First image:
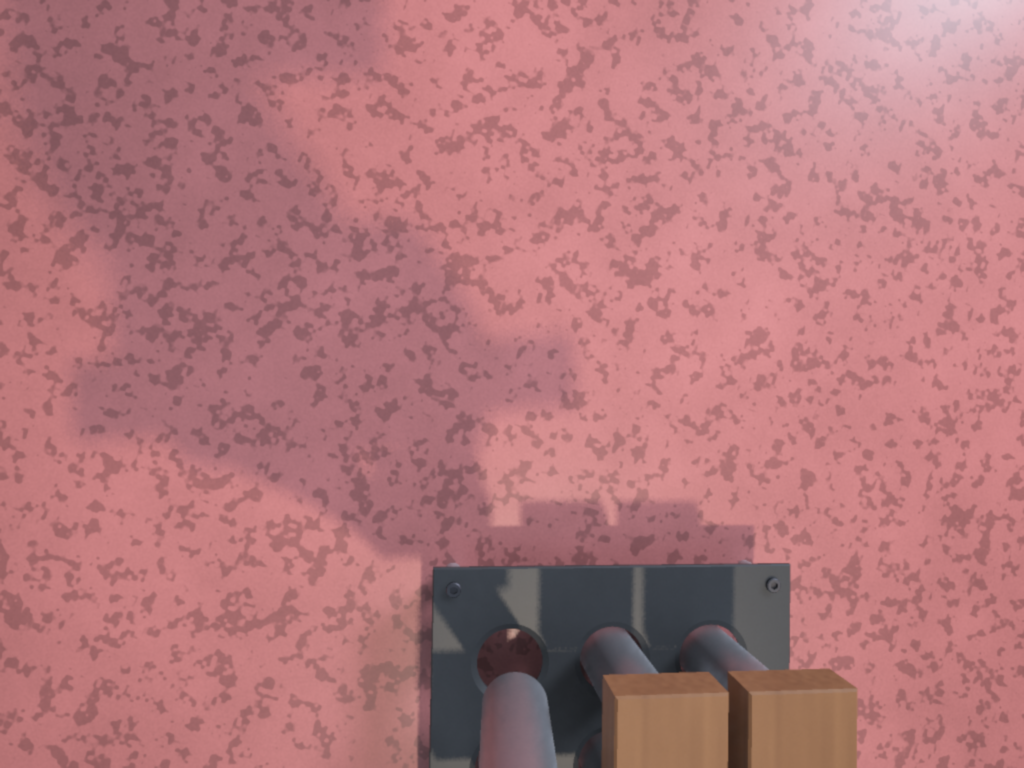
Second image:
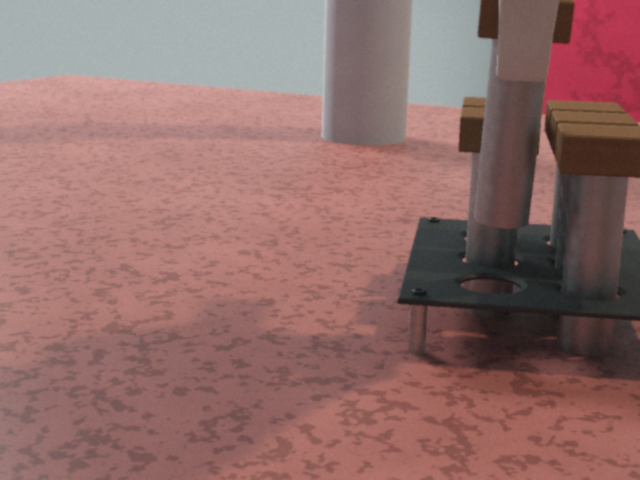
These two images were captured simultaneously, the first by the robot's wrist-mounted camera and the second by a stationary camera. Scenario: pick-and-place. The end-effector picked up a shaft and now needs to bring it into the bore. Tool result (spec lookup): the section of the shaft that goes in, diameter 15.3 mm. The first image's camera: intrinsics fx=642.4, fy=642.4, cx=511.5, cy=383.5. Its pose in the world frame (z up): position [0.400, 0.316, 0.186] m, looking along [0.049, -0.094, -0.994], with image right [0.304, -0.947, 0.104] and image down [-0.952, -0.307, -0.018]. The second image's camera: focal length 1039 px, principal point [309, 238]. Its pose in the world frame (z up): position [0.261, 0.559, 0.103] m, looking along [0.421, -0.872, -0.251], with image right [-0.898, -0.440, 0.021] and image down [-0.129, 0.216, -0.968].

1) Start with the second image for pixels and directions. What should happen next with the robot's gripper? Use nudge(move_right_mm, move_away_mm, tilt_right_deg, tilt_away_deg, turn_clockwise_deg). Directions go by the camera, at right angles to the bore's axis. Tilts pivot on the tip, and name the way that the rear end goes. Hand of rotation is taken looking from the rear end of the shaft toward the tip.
nudge(-1.7, 0.8, -2, 5, 0)
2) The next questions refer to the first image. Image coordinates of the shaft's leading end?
[514, 704]
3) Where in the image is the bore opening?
[510, 663]
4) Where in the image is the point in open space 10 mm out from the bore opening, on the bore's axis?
[514, 680]
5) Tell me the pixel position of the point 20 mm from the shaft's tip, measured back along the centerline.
[517, 755]
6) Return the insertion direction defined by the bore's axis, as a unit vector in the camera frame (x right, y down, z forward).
[-0.10, 0.02, 0.99]
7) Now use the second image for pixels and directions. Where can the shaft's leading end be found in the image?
[501, 219]
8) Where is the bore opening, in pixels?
[490, 282]
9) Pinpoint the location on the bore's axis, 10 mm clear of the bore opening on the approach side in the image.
[493, 249]
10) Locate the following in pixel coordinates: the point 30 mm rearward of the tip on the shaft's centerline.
[512, 115]
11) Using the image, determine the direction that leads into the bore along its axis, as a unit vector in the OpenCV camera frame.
[-0.02, 0.97, 0.25]
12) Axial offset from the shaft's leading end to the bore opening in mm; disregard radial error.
19 mm
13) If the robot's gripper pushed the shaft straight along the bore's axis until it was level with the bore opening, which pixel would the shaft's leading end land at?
[496, 284]
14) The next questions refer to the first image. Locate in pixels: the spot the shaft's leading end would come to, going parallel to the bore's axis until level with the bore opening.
[506, 670]
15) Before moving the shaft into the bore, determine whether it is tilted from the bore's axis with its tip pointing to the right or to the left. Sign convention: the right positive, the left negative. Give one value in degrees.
+5.1
